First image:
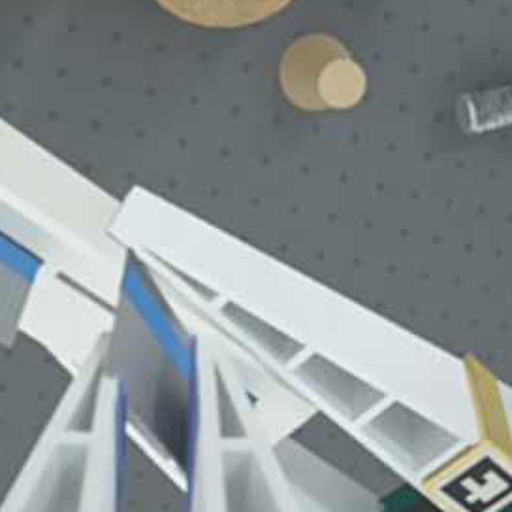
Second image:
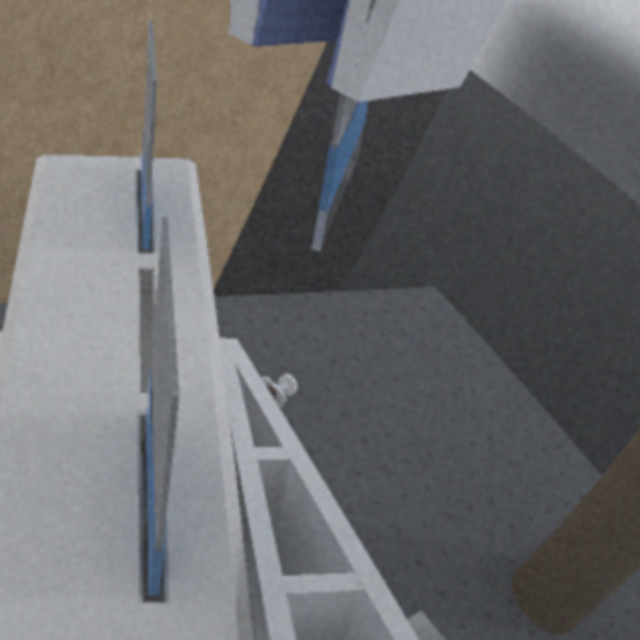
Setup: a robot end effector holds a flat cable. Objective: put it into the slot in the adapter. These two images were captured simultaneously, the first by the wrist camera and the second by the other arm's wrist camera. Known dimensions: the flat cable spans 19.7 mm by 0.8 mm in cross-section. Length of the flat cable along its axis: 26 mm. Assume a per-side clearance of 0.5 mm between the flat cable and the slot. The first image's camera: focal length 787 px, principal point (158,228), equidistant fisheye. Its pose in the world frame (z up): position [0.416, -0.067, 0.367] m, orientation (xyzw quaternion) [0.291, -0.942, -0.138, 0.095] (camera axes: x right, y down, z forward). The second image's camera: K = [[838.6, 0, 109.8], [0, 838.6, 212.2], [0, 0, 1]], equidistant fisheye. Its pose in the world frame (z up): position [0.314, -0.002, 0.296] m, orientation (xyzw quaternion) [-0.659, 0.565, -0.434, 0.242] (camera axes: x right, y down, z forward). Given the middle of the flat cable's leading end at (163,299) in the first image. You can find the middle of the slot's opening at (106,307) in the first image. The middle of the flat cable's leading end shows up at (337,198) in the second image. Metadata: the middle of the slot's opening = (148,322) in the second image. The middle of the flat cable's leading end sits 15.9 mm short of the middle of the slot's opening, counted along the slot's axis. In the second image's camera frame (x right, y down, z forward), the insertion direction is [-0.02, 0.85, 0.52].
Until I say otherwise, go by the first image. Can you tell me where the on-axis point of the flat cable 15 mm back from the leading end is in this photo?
(155,368)
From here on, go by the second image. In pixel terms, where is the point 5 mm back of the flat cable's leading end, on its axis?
(345,152)
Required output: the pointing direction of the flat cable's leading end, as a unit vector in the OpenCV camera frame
[-0.02, 0.85, 0.52]
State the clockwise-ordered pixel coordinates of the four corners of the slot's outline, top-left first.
(138,265), (154,266), (159,391), (140,390)
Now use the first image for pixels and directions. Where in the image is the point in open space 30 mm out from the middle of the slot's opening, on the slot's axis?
(79,433)
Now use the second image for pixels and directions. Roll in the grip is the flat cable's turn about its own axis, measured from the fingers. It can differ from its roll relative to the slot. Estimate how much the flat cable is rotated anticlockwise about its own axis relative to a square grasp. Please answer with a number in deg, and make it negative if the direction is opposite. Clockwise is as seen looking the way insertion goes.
31
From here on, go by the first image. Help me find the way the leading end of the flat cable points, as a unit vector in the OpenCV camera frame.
[0.07, -0.52, 0.85]
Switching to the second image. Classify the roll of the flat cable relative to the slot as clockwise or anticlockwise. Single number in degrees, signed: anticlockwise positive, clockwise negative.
-23
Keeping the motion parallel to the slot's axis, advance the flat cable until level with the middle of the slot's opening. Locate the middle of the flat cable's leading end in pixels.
(312,326)
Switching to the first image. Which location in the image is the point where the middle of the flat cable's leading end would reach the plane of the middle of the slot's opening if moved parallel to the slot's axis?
(170,240)
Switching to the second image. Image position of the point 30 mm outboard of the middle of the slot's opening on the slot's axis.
(163,52)
